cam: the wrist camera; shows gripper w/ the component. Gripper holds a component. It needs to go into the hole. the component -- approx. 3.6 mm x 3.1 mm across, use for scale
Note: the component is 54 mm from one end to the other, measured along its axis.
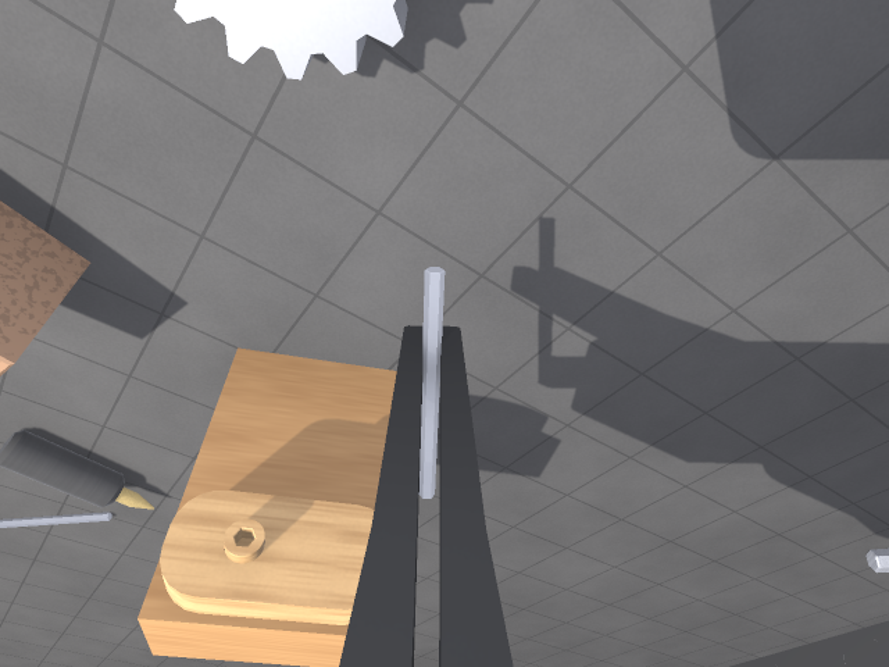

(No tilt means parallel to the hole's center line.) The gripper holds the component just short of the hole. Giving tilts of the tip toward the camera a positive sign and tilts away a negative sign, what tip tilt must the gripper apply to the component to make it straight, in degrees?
-14.0°

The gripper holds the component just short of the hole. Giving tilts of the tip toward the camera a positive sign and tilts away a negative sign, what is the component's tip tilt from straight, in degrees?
+14.0°

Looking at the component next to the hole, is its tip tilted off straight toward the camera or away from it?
Its tip is tilted off toward the camera.

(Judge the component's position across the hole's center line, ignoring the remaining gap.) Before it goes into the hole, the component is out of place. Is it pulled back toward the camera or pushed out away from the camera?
Pushed out

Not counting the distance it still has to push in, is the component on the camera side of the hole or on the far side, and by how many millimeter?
On the far side, 11.6 mm.

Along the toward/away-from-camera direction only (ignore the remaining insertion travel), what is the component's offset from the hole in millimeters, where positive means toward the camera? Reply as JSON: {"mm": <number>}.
{"mm": -11.6}

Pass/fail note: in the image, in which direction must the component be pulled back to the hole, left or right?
Left

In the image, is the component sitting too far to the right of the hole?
Yes

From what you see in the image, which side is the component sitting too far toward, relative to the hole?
The right

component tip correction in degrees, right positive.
-9.8
